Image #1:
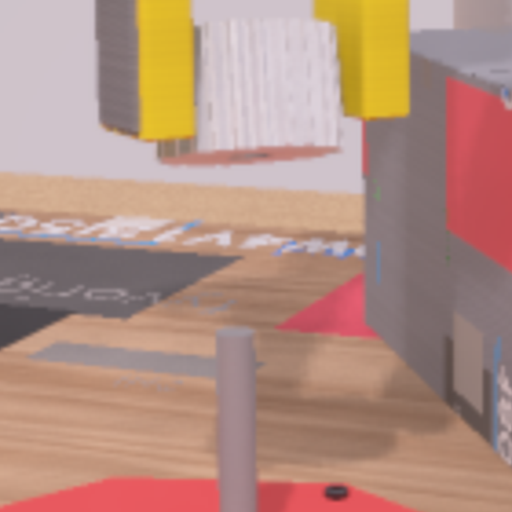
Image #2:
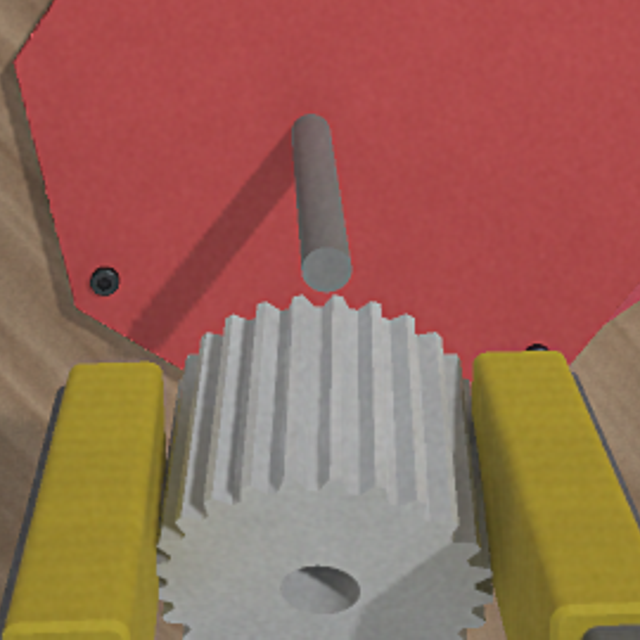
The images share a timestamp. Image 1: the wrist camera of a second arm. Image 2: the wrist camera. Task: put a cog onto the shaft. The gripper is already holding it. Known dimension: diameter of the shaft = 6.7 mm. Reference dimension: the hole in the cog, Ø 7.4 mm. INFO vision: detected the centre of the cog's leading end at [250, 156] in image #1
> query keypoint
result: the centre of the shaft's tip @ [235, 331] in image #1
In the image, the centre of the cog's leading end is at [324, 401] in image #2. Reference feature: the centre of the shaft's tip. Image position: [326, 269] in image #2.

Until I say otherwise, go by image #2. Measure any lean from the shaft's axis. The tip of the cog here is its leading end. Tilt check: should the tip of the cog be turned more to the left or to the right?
left

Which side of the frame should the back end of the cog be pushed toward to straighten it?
Right

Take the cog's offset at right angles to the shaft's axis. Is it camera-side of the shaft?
Yes.

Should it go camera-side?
No.

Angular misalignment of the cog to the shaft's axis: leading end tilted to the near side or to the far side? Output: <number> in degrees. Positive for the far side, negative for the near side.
-14

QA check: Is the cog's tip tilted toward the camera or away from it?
The tip is tilted 14° toward the camera.

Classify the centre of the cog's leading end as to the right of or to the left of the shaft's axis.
left

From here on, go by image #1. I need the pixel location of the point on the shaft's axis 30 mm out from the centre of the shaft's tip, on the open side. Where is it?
[232, 158]

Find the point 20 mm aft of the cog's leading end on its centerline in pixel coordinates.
[242, 38]

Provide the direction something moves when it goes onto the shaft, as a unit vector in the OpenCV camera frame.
[0.02, 0.98, 0.18]

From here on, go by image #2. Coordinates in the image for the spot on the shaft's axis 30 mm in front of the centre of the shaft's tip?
[343, 417]

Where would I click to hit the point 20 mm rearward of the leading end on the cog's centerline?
[320, 583]

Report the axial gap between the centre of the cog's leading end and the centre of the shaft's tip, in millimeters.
30.6 mm

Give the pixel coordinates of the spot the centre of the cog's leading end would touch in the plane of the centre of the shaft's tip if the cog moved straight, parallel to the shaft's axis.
[310, 253]

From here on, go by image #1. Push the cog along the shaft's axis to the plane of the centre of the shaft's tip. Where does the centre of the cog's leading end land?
[253, 333]
